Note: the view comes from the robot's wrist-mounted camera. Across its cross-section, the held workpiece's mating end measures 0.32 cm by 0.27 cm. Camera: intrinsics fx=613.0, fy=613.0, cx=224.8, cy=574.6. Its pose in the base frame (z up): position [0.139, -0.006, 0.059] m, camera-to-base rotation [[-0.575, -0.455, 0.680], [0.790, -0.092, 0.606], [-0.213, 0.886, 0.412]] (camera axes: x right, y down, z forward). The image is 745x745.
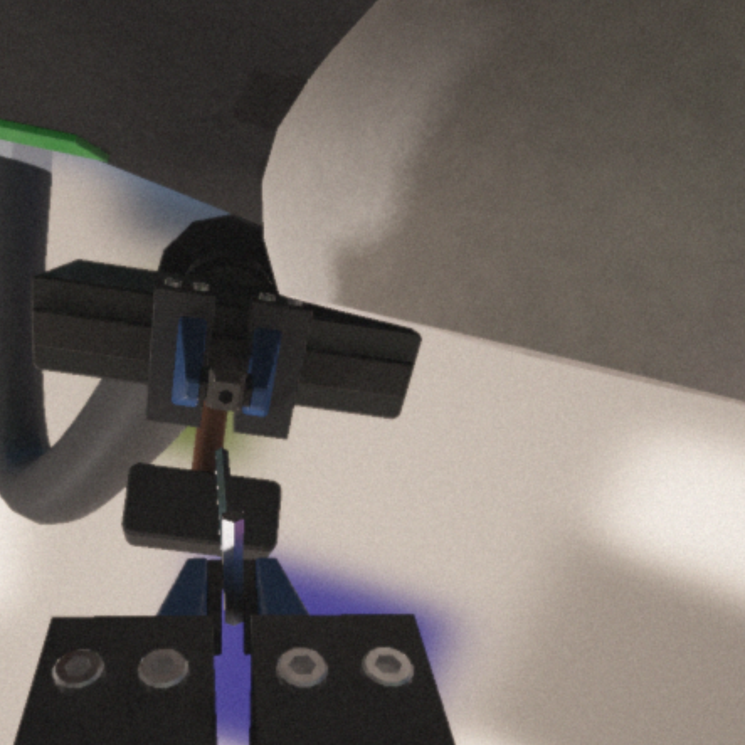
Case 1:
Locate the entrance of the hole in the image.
(225, 396)
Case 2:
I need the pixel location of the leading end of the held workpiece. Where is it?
(221, 453)
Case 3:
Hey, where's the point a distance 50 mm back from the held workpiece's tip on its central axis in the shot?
(233, 616)
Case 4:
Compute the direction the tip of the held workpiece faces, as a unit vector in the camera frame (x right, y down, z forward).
[-0.04, -0.64, 0.77]
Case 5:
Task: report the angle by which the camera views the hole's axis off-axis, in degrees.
15 degrees
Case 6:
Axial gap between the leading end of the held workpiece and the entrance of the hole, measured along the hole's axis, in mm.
24.6 mm
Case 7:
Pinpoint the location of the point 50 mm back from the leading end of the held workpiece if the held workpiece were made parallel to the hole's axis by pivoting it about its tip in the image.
(219, 577)
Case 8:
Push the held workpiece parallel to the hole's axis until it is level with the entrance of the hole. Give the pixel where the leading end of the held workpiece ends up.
(222, 418)
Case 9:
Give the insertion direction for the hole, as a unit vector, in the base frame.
[0.82, 0.57, -0.11]
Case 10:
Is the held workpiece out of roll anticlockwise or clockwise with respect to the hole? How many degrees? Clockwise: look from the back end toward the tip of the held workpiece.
Can't tell exactly from this view: somewhere between 6 degrees clockwise and 24 degrees anticlockwise. I'd look again from closer, or from another side.
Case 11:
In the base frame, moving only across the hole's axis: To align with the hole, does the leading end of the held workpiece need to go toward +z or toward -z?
-z
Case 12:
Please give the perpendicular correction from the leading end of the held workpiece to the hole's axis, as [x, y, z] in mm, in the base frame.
[-0.3, -0.7, -5.3]
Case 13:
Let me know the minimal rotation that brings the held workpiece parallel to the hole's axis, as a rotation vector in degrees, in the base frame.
[5, -6, 4]
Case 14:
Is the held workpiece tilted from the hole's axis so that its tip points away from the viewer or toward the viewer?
toward
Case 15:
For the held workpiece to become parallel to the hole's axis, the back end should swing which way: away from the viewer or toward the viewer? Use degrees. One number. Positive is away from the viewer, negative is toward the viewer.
-8
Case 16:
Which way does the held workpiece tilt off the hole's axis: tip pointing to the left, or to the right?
left
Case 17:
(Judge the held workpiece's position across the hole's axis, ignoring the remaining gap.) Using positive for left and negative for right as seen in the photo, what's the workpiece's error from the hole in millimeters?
+0.7 mm
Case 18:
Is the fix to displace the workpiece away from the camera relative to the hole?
No
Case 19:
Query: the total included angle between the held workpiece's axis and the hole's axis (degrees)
8 degrees
